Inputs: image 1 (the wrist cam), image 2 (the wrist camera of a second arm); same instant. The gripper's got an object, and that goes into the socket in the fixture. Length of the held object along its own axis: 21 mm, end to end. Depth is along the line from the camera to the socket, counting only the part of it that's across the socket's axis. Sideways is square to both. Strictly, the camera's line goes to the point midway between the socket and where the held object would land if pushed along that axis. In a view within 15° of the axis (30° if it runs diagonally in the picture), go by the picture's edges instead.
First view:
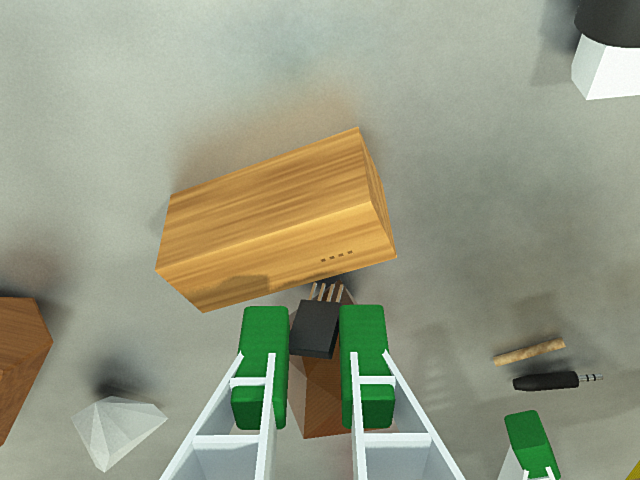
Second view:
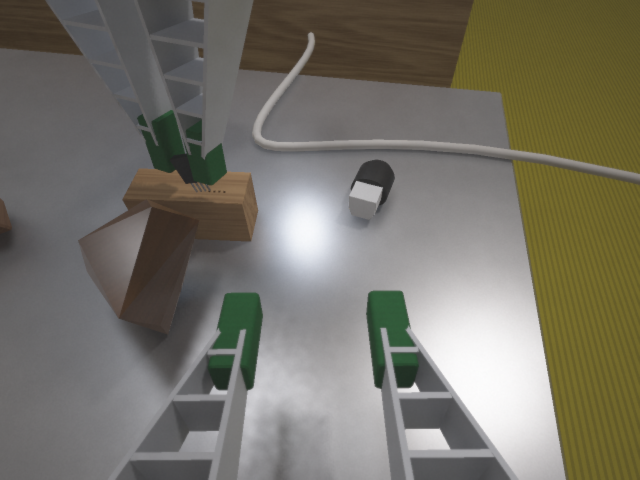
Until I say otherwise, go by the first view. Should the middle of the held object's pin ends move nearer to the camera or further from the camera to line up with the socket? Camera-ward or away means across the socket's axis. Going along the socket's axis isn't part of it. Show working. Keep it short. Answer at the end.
The first view: tip at [328, 284], socket at [336, 256]
The second view: tip at [203, 191], socket at [216, 191]
Let g be the gap along the axis, d the offset away from the first view's camera, and s the offset to the right in the first view
s ≈ -2.7 mm
In the first view it looks 7.2 mm out along the axis: 0.78 g + 0.63 d + 0.01 s = 7.2
In the second view it looks 1.8 mm out along the axis: 0.74 g - 0.49 d - 0.46 s = 1.8
Solving: g = 4.6 mm, d = 5.8 mm
=> Nearer
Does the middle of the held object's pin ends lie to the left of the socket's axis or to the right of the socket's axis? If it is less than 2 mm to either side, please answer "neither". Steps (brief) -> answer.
Tip at [328, 284], socket at [336, 256]
Gap along the axis ≈ 4.6 mm
Pushed straight in, it lands at [327, 270]
Its miss has a component of 10.1 px to the left
Scale that way ≈ 3.7 px/mm
Offset = 10.1 / 3.7 = 2.7 mm
=> Left
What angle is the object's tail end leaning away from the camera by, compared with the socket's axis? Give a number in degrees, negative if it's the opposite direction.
1
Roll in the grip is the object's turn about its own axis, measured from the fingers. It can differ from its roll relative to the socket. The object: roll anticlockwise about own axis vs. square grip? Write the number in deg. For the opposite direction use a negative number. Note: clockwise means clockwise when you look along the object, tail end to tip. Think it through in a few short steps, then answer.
Across its tip, its midline runs from [314, 283] to [343, 285]
Square in the fingers, that would run from [313, 281] to [343, 287]
So it's rolled about 13° anticlockwise
=> 13
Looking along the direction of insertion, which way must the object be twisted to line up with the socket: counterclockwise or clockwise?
counterclockwise
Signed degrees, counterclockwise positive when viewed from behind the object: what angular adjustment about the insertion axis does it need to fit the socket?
+8
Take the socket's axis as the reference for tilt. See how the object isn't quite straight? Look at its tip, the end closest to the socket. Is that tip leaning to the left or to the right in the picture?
Right
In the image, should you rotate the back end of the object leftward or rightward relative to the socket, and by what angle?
Rightward, 17°
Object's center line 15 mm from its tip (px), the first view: [314, 332]
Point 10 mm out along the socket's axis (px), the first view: [339, 287]
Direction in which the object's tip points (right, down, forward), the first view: [0.25, -0.75, 0.61]
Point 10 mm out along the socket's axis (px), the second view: [212, 176]
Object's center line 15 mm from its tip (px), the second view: [187, 166]
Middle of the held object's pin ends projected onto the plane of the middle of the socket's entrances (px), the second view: [205, 197]
